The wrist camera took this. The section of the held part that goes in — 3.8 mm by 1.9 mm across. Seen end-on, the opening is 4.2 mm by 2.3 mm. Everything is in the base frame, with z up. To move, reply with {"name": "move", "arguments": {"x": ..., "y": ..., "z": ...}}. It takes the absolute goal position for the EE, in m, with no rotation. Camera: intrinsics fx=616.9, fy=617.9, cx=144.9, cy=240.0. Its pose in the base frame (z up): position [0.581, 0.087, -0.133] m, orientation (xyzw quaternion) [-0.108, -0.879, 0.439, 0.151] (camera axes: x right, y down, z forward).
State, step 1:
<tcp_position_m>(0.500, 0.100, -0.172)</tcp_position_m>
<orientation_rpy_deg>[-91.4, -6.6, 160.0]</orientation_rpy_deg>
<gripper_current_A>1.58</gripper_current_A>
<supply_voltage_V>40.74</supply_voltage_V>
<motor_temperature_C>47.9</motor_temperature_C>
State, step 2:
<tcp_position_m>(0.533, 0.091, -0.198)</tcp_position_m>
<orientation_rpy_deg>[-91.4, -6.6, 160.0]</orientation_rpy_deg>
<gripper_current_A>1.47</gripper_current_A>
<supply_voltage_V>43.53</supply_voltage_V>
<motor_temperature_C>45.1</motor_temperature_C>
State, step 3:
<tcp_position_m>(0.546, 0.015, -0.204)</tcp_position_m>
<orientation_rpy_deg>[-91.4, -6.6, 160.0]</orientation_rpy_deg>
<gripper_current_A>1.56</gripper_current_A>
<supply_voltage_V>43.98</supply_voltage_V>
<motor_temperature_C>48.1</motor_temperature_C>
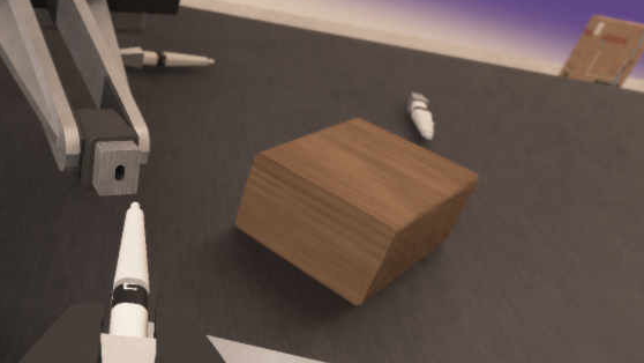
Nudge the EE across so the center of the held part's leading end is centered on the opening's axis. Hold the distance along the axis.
{"name": "move", "arguments": {"x": 0.546, "y": 0.015, "z": -0.201}}
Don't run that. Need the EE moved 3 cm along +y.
{"name": "move", "arguments": {"x": 0.546, "y": 0.045, "z": -0.204}}
